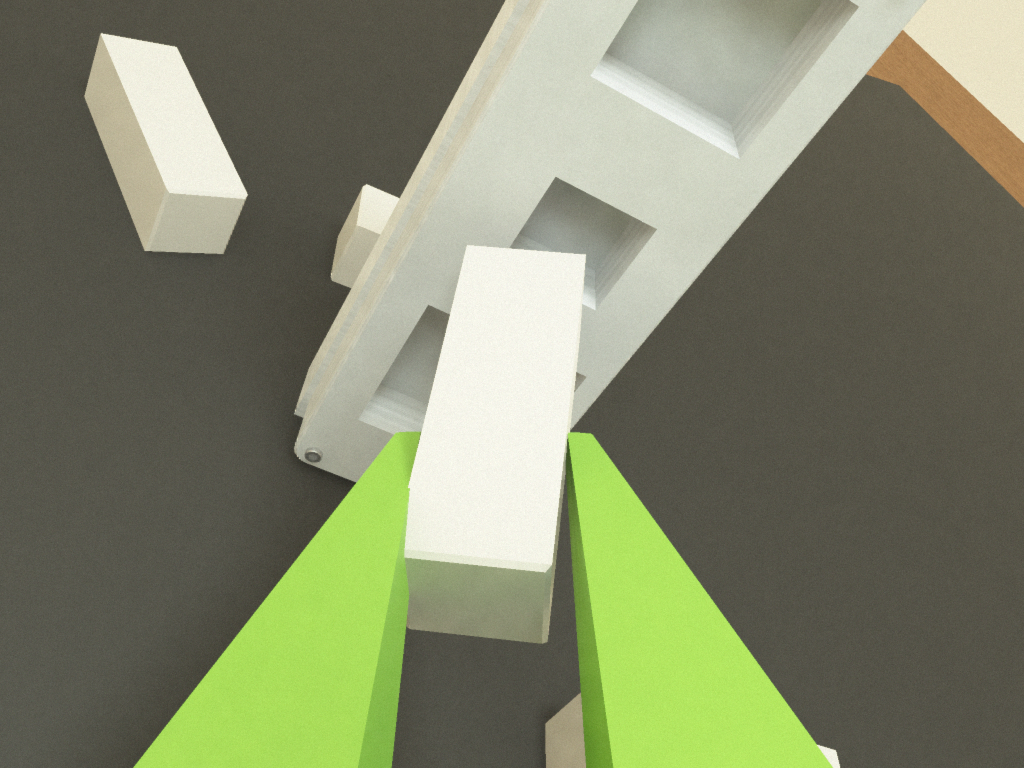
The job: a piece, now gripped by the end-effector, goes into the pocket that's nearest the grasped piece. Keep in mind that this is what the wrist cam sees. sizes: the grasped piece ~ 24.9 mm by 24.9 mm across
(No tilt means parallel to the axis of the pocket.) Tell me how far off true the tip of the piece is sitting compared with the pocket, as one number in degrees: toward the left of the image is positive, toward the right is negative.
-3.9°
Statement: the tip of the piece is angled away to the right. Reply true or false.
true
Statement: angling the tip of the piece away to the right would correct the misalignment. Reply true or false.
false
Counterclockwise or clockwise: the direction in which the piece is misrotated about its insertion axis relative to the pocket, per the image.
counterclockwise
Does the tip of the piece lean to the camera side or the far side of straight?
It leans to the camera side, by 6.1°.
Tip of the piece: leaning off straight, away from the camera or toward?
Toward
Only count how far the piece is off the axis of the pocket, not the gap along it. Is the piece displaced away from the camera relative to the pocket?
Yes
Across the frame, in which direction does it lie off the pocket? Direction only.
left
